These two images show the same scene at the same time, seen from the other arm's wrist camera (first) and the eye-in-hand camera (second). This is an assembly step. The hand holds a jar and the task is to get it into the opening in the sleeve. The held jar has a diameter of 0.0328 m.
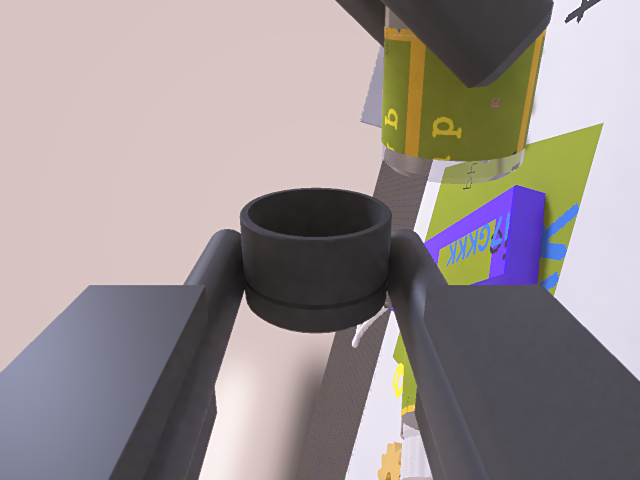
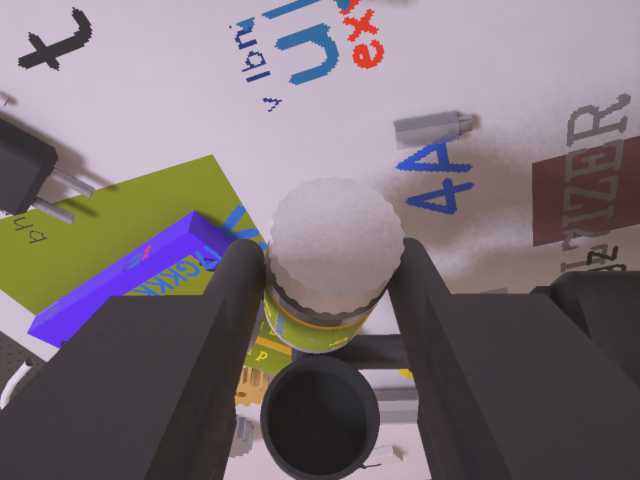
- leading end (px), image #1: [448, 162]
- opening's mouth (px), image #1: [315, 209]
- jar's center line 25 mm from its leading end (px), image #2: [324, 275]
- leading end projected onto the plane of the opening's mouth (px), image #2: [313, 316]
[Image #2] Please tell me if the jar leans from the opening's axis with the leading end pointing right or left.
left
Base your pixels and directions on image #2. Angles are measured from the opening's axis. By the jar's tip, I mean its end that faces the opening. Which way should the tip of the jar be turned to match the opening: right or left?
Right
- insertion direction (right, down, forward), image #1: [0.00, 0.91, 0.40]
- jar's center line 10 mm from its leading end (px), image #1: [452, 121]
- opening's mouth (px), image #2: [320, 414]
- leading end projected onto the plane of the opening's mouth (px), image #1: [443, 207]
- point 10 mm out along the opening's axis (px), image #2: [322, 409]
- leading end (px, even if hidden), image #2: [314, 304]
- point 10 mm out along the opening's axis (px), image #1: [315, 171]
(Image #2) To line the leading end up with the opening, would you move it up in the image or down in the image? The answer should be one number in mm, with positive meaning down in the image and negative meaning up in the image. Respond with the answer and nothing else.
+32
